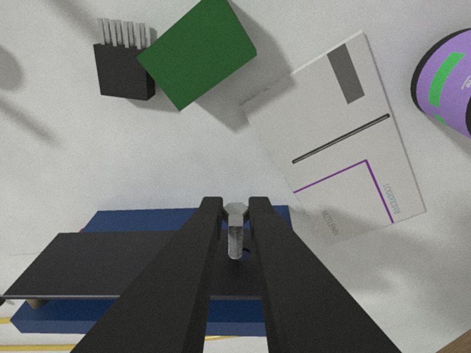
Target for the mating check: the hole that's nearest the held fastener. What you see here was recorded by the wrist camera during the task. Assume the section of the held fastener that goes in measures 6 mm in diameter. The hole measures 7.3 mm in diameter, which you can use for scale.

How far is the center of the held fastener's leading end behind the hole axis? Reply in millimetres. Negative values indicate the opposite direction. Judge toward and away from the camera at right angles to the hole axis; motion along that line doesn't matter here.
-0.2

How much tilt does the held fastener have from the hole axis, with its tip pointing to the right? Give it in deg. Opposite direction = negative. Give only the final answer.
-5.3

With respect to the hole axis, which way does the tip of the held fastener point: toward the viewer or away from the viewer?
toward

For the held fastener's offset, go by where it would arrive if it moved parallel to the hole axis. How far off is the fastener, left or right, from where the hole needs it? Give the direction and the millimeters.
2.8 mm left

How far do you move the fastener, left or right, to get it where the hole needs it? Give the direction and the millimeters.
2.8 mm right
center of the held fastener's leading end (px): (235, 254)
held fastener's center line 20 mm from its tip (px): (235, 215)
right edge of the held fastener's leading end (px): (242, 254)
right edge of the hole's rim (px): (250, 253)

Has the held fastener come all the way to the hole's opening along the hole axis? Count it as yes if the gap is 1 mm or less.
yes
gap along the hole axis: 0.4 mm
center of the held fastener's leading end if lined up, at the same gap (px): (242, 253)
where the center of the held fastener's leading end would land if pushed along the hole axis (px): (235, 255)
